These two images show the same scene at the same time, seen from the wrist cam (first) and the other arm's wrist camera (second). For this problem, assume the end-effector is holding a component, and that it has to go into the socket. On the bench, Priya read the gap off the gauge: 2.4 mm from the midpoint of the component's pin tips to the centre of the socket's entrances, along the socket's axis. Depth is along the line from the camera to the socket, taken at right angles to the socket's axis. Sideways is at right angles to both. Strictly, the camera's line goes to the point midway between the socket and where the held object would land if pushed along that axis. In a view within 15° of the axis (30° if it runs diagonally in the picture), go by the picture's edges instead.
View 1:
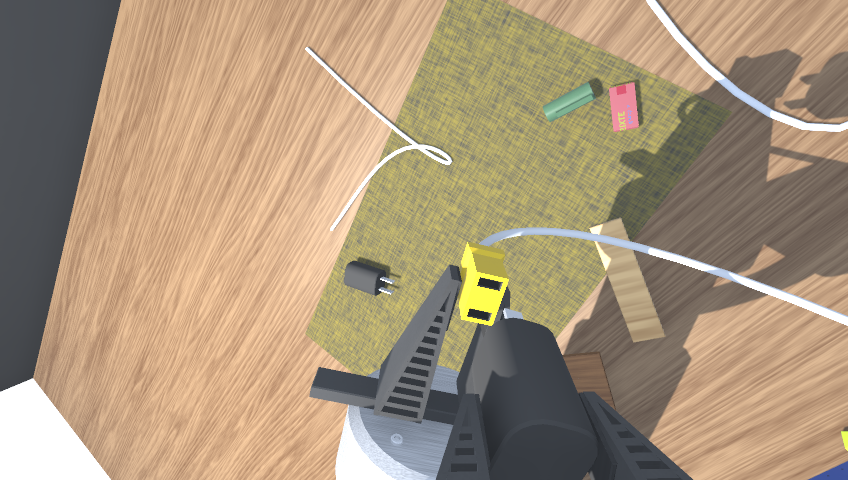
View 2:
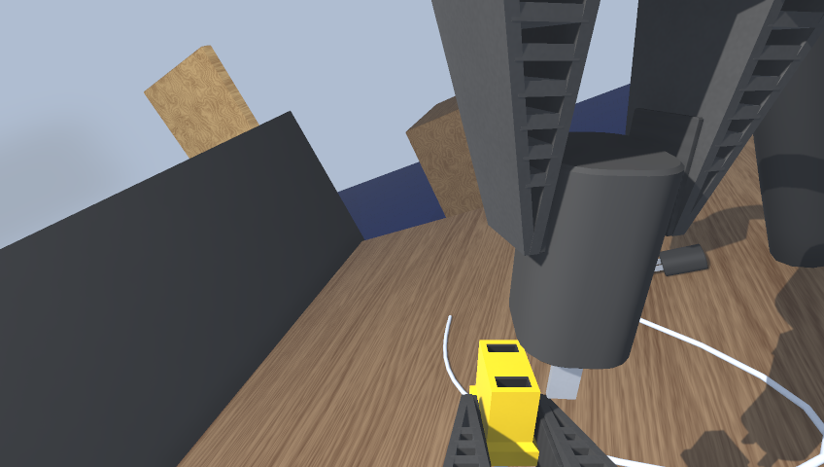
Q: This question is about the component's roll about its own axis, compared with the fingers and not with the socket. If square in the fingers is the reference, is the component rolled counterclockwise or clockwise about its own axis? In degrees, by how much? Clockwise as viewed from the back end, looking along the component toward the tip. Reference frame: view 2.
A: 19.3 degrees clockwise
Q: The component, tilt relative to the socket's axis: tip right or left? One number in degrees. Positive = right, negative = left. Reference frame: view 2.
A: -0.6
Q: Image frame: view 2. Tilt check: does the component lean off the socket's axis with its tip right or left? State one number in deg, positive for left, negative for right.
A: 0.6
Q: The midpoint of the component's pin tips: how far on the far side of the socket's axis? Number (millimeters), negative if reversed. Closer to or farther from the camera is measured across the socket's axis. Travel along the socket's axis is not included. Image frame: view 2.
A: -3.4
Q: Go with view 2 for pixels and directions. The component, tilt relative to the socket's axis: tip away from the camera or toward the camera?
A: away
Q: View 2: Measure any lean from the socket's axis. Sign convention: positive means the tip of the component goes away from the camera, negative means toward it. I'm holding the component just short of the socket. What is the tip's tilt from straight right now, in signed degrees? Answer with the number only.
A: 2.6
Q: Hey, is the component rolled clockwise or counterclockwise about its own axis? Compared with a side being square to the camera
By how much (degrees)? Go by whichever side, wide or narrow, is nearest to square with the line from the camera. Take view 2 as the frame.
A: 20.6 degrees counterclockwise
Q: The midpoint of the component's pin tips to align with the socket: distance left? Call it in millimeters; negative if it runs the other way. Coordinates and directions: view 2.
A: 11.3
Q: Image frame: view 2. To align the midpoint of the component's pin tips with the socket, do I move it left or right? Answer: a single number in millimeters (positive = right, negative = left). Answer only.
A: -11.3
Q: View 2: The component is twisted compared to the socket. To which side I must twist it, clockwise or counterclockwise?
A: Counterclockwise
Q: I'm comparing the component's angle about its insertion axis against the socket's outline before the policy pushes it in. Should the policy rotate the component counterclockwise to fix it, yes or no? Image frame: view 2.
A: Yes.
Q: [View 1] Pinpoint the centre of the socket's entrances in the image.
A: (484, 299)
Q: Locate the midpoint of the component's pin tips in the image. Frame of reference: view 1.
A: (505, 325)
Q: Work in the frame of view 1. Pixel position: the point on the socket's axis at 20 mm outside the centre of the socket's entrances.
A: (492, 332)
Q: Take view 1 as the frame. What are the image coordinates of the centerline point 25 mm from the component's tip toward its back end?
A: (517, 375)
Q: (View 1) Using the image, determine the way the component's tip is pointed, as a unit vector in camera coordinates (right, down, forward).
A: [0.02, -0.41, 0.91]
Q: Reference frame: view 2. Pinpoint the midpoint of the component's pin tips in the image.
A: (553, 376)
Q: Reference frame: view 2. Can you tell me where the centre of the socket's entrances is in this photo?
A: (507, 363)
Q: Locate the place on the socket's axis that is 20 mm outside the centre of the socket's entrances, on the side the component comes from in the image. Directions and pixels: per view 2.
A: (515, 298)
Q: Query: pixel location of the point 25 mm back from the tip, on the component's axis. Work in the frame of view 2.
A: (570, 289)
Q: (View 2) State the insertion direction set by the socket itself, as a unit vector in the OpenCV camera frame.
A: [0.00, 0.92, 0.40]
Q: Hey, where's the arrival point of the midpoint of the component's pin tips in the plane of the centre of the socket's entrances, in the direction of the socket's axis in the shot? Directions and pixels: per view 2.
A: (552, 384)
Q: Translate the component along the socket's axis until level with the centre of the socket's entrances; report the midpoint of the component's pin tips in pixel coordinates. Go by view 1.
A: (504, 322)
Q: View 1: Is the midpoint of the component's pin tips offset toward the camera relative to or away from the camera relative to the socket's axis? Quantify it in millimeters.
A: 10.9 mm away
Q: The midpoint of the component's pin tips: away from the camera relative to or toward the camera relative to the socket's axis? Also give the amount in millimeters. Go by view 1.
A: 10.9 mm away
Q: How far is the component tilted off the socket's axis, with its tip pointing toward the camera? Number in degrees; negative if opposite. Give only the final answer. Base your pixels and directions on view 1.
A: 2.1
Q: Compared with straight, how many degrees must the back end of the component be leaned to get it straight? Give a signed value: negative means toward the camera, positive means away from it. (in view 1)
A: -2.1°
